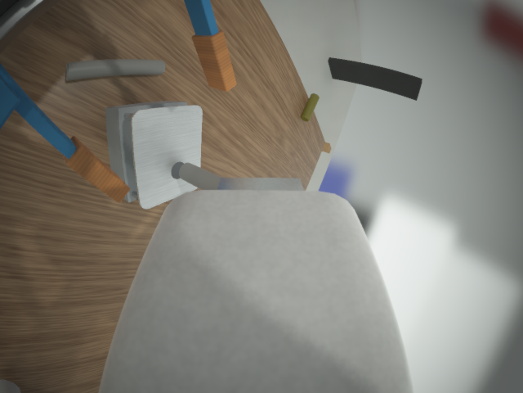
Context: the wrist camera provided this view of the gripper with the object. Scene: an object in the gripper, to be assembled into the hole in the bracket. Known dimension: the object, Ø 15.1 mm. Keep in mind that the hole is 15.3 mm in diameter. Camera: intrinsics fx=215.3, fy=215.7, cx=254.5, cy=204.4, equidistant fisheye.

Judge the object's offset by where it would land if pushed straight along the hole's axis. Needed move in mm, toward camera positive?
2.0 mm
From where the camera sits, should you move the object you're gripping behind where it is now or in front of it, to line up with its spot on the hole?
In front
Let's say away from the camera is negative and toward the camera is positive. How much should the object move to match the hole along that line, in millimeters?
+2.0 mm
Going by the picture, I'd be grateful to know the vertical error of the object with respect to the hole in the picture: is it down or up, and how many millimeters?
Up, 2.2 mm
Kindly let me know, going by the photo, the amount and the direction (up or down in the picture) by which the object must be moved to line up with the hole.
Down, 2.2 mm
